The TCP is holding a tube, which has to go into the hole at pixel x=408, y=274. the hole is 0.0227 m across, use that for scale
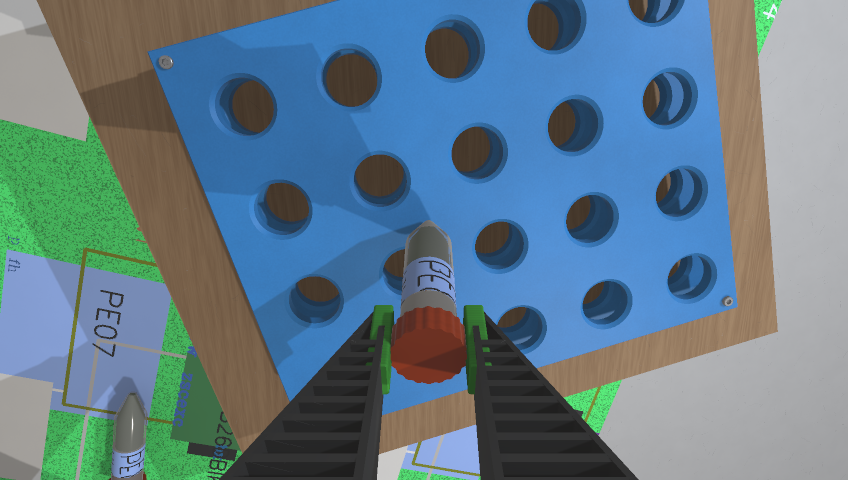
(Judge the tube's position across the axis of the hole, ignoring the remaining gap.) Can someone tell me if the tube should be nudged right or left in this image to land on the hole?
It should be nudged left.

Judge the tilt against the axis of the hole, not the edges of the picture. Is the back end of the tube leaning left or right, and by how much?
Left, 10°

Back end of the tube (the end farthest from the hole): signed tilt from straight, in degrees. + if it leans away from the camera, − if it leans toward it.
14°

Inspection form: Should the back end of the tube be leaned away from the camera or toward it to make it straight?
The back end should be leaned 14° toward the camera.

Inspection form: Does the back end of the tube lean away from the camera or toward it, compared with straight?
The back end leans 14° away from the camera.

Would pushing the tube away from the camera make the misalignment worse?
No

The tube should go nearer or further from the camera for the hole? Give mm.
Further, 20 mm.
